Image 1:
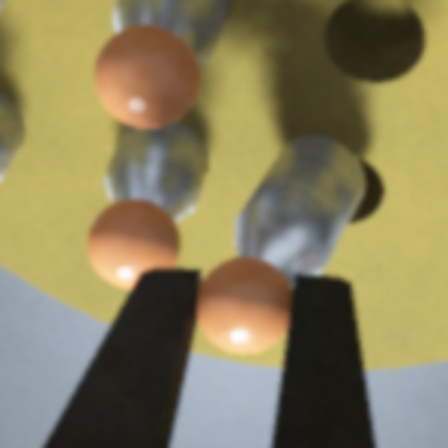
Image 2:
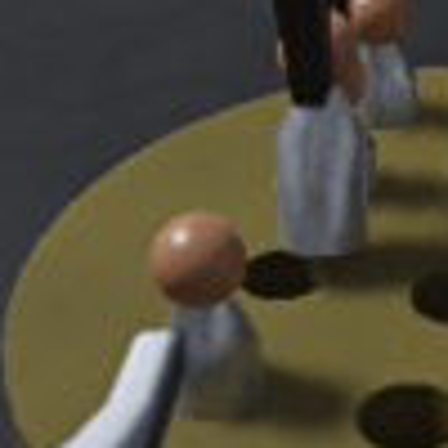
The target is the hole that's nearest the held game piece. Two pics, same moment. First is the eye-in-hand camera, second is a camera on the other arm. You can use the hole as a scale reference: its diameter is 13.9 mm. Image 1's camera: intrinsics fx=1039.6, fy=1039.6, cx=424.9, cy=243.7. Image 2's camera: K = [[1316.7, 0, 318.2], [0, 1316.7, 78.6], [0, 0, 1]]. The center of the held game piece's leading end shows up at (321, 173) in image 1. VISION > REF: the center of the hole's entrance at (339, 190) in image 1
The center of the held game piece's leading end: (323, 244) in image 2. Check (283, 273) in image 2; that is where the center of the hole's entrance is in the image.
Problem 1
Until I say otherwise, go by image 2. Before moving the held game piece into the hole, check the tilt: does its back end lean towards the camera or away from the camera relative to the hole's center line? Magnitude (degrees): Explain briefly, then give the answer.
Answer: If it were straight, the held game piece would be seen about 57° from end-on
It's seen about 72° from end-on
Its back end leans 72 - 57 = 15° away from the camera, so its leading end points towards the camera
=> Away, 15°
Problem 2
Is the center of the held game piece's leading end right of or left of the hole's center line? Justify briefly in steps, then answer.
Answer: Leading end at (323, 244), hole at (283, 273)
Gap along the axis ≈ 3.9 mm
Pushed straight in, it lands at (325, 265)
Its miss has a component of 42.6 px right
Scale that way ≈ 6.67 px/mm
Offset = 42.6 / 6.67 = 6.4 mm
=> Right
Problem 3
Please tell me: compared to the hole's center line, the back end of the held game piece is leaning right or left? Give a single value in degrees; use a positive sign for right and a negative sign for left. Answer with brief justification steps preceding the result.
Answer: Leading end at (323, 244)
20 mm back along its center line: (320, 113)
If it were straight, that would be at (313, 125)
The difference has a component of 8.6 px right
At about 6.92 px/mm, that's 8.6 / 6.92 = 1.2 mm
Its back end leans asin(1.2 / 20) = 3° that way, so its leading end points left
=> 3
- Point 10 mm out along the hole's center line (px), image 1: (335, 232)
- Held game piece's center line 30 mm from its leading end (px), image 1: (243, 308)
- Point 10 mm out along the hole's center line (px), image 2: (277, 216)
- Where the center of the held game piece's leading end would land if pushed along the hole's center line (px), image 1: (323, 157)
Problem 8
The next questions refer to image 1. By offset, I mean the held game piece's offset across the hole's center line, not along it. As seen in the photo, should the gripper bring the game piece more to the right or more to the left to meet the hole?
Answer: It should bring it more to the right.
